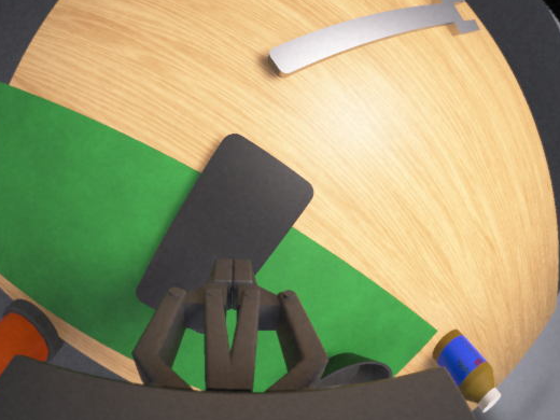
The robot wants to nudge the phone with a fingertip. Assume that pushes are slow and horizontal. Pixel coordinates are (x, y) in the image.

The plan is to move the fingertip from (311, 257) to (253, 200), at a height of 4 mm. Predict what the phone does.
It slides, and turns counterclockwise by about 25° (seen from above).
